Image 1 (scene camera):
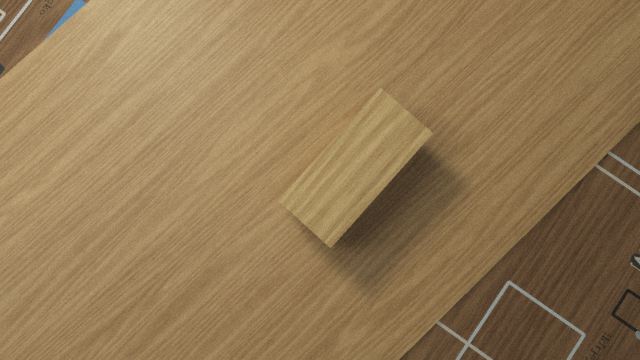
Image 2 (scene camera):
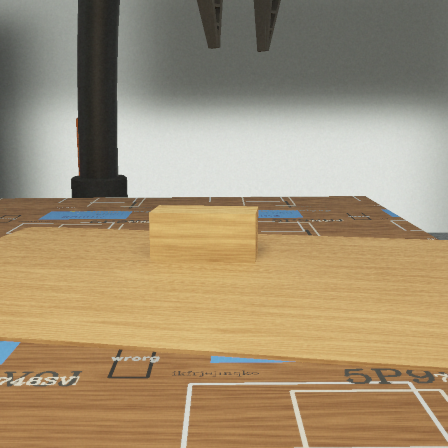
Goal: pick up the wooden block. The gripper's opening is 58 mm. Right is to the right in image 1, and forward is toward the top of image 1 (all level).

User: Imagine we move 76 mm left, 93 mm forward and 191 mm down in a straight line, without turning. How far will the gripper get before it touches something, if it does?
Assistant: About 172 mm
